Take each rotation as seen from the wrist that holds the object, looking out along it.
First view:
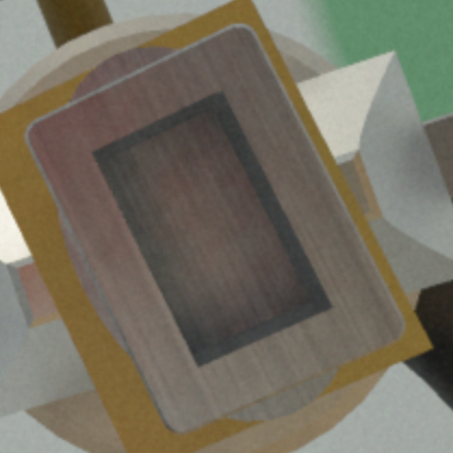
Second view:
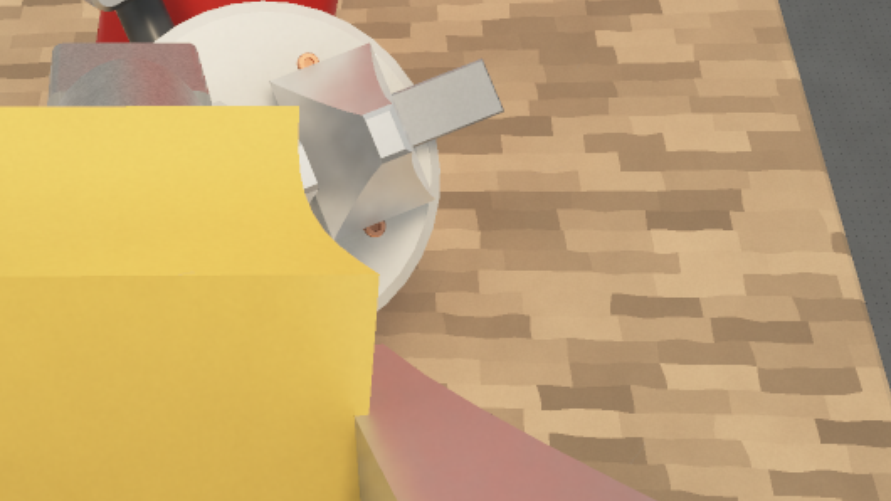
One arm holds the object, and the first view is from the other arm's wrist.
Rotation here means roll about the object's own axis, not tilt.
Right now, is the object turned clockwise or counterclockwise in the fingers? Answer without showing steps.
Clockwise
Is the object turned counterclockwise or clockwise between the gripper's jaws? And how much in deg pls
Clockwise, 7 degrees
